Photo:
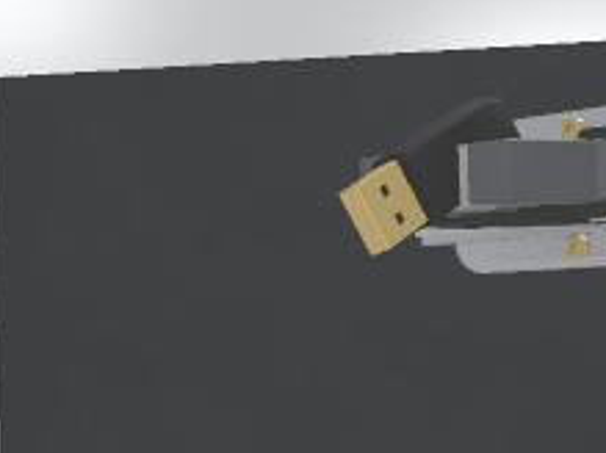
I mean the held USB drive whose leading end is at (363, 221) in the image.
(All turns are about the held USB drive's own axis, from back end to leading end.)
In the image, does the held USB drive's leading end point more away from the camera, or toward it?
Toward
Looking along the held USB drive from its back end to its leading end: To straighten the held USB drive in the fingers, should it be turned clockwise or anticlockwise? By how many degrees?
Anticlockwise, 14°
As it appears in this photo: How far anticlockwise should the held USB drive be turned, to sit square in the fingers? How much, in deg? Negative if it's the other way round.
-14
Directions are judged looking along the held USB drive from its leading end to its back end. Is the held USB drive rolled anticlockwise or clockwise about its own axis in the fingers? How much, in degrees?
Anticlockwise, 14°
